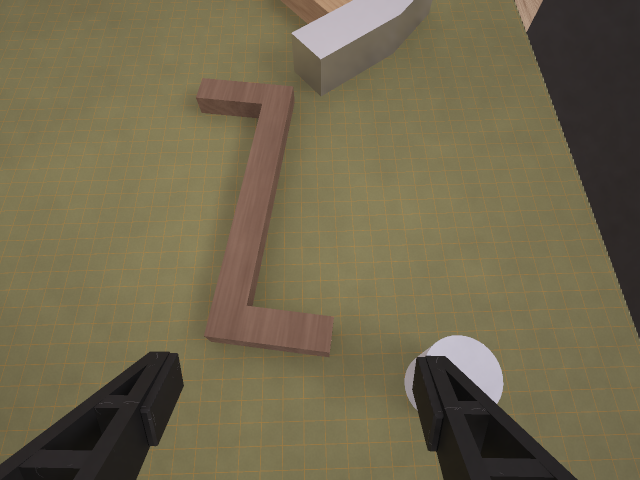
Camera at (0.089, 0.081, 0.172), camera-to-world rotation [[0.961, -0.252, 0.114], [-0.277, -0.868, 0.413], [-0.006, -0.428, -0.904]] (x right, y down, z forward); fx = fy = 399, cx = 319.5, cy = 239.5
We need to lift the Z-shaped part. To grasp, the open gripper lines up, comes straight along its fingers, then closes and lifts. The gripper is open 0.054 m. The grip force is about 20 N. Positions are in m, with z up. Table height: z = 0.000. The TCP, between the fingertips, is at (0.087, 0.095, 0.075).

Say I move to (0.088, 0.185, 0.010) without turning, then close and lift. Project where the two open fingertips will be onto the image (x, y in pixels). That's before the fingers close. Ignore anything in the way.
(201, 197) and (315, 198)

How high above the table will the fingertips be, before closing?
0.010 m

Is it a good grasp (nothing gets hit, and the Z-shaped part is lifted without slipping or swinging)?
Yes
